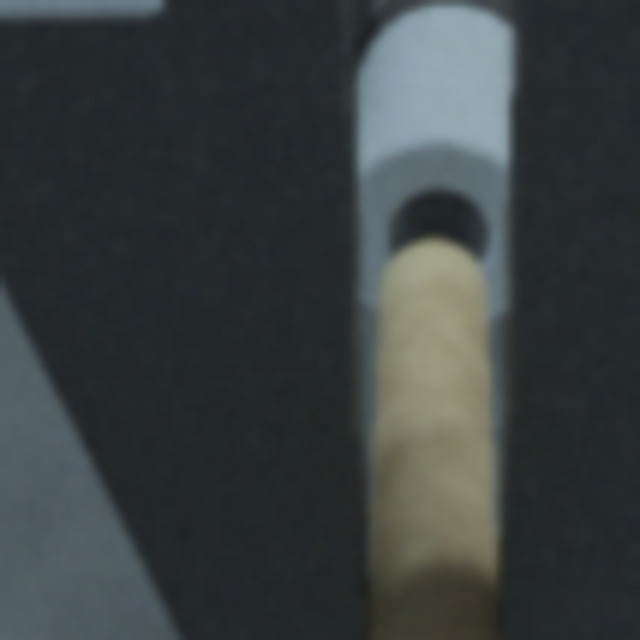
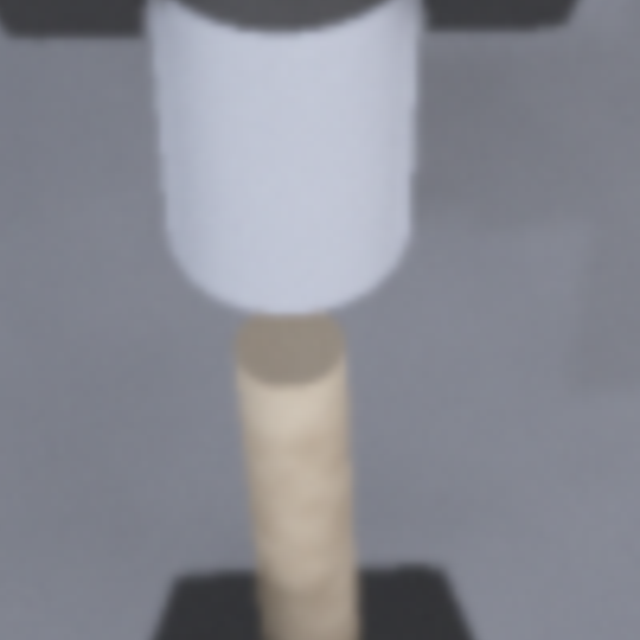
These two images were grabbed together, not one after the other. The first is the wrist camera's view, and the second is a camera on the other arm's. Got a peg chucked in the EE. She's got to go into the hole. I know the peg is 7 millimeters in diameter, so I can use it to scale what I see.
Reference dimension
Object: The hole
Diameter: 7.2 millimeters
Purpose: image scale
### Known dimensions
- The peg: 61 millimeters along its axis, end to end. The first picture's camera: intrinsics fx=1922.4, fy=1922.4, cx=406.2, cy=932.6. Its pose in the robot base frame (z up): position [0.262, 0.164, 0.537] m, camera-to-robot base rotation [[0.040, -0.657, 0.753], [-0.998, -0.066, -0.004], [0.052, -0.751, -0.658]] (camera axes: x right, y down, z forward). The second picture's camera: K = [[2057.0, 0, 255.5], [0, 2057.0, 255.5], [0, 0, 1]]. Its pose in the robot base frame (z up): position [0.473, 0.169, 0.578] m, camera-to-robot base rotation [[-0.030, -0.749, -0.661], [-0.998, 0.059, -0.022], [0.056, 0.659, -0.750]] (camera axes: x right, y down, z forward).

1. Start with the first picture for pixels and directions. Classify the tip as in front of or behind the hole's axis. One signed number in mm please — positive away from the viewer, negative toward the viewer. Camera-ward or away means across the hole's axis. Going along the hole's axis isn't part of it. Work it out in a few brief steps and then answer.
The first picture: tip at x=433, y=292, hole at x=438, y=241
The second picture: tip at x=289, y=345, hole at x=288, y=225
Let g be the gap along the axis, d the offset away from the first picture's camera, and s the offset to the right in the first picture
s ≈ -0.1 mm
In the first picture it looks 3.2 mm out along the axis: 0.47 g + 0.88 d = 3.2
In the second picture it looks 7.4 mm out along the axis: 0.68 g - 0.73 d - 0.05 s = 7.4
Solving: g = 9.4 mm, d = -1.4 mm
Final answer: -1.4
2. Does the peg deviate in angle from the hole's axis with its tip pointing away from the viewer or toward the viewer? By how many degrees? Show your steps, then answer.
If it were straight, the peg would be seen about 29° from end-on
It's seen about 29° from end-on
Its rear end leans 29 - 29 = 0°
Final answer: 0°
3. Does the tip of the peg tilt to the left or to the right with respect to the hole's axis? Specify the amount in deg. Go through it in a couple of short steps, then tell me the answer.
Tip at x=433, y=292
30 mm back along its center line: x=433, y=566
If it were straight, that would be at x=413, y=572
The difference has a component of 19.1 px to the right
At about 18.14 px/mm, that's 19.1 / 18.14 = 1.1 mm
Its rear end leans asin(1.1 / 30) = 2° that way, so its tip points to the left
Final answer: Left, 2°
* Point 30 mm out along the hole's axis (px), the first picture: x=421, y=494
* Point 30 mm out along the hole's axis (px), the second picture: x=293, y=515
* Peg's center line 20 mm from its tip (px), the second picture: x=303, y=530
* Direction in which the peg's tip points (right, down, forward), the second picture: [-0.06, -0.68, -0.73]
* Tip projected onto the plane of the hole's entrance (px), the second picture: x=287, y=243
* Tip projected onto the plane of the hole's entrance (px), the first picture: x=438, y=221
